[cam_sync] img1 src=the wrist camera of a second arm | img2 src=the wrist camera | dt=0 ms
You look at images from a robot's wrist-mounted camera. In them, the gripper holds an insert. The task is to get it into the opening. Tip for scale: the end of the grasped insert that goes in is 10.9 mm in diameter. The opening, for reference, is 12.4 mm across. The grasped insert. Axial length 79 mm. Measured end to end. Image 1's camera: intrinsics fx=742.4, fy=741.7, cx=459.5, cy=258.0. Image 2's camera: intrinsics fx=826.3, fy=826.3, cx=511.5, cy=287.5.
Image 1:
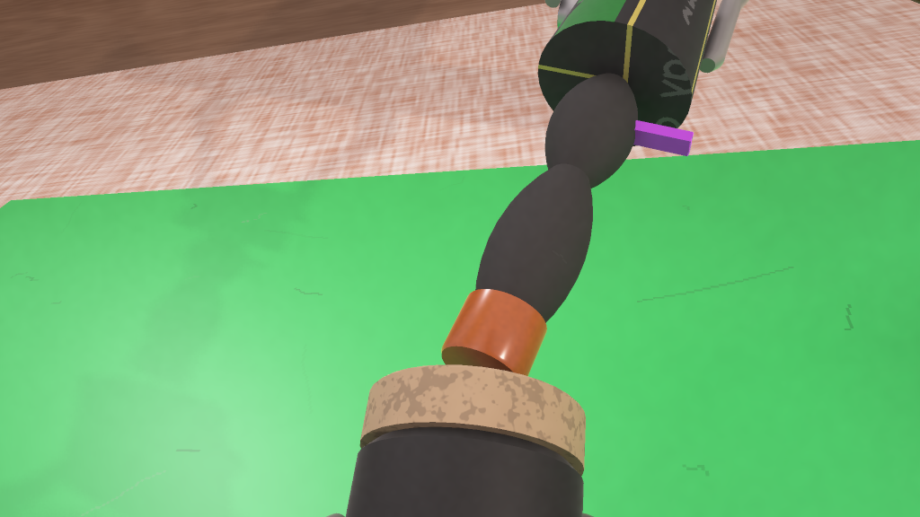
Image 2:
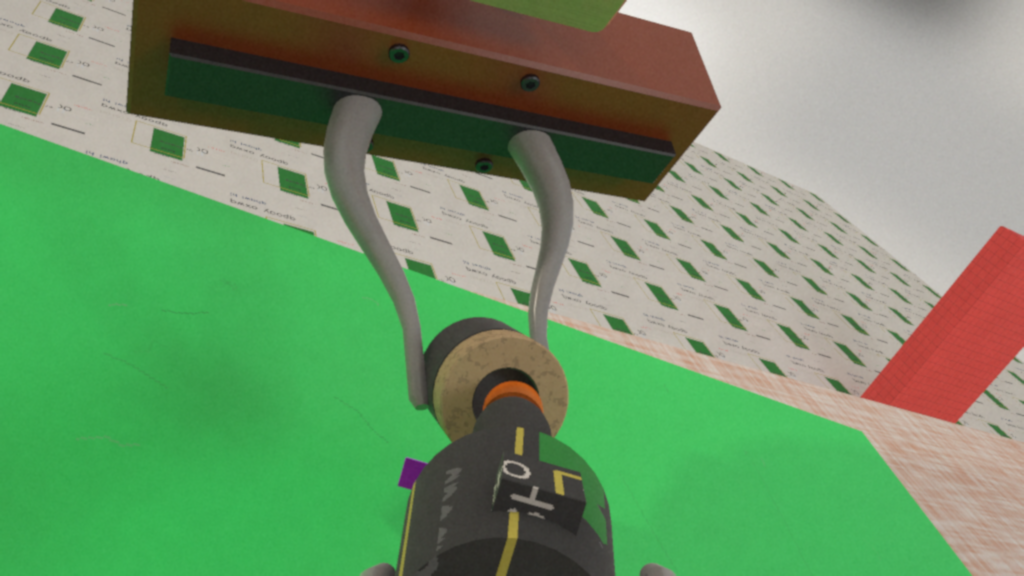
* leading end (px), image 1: (480, 371)
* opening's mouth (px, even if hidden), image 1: (476, 407)
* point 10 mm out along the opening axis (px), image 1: (485, 330)
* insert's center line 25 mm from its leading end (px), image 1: (551, 218)
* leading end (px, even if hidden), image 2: (513, 410)
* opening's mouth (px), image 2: (506, 401)
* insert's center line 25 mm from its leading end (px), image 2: (511, 453)
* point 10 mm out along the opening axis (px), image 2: (521, 415)
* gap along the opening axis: 4.7 mm
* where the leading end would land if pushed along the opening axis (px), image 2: (506, 403)
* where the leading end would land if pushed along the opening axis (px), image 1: (476, 408)

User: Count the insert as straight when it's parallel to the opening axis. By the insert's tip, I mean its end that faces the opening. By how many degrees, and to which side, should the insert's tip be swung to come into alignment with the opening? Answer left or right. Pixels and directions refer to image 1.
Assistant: 17.0 degrees, right

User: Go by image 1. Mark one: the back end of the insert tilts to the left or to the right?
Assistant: right

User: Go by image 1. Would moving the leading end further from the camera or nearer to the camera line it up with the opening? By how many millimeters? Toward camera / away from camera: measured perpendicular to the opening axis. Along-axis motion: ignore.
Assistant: 0.3 mm nearer

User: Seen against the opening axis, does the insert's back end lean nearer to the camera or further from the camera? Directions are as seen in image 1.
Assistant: further

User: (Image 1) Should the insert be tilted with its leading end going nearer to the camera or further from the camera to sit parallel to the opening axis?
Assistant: further
